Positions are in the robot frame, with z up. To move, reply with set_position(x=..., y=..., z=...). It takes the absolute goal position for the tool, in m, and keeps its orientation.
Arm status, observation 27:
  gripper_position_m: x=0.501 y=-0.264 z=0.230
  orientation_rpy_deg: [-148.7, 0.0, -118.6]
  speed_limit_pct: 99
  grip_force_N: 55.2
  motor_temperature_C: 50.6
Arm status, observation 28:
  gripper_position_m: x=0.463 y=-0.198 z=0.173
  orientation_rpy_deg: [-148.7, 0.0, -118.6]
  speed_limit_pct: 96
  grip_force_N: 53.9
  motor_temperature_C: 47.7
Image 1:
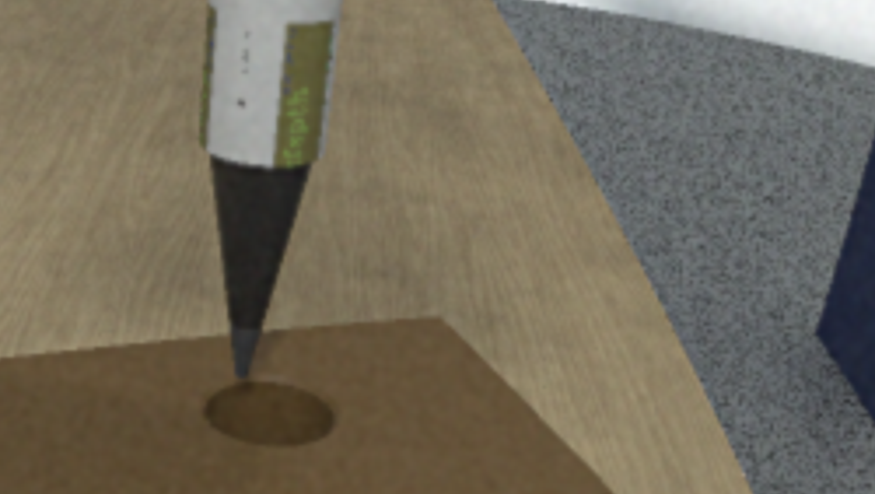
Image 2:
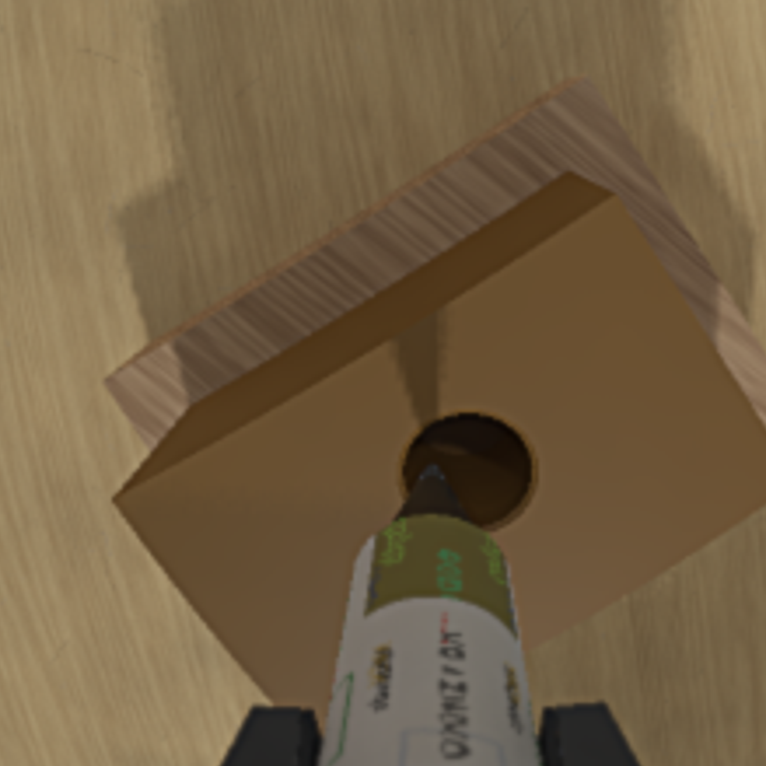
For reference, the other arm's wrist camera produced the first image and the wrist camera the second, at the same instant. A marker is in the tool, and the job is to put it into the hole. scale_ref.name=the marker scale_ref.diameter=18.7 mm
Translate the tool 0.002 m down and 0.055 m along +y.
set_position(x=0.463, y=-0.143, z=0.171)

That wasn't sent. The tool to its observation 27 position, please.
set_position(x=0.501, y=-0.264, z=0.230)
